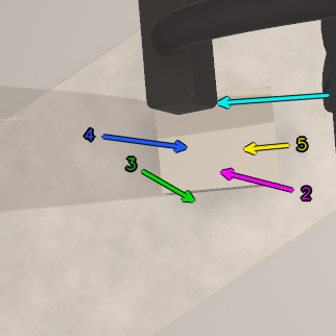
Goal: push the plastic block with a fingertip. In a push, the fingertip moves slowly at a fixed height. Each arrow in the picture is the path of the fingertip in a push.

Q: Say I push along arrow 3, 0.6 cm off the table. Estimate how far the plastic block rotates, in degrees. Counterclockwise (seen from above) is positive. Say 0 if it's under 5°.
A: 20
